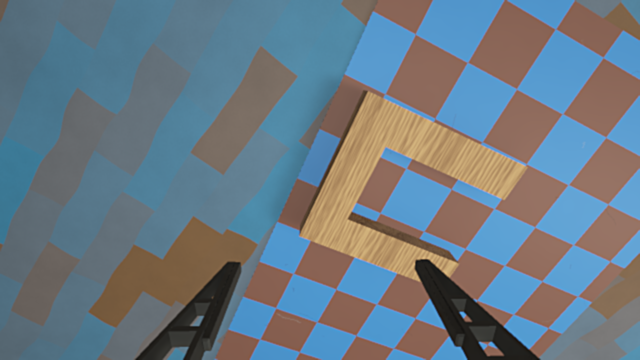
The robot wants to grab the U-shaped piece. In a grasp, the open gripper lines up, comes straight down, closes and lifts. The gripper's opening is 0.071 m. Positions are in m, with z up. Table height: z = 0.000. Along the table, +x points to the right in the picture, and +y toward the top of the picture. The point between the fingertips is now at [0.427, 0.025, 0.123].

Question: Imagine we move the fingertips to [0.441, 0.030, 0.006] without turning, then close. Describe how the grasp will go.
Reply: It's held firmly, and lifts cleanly.
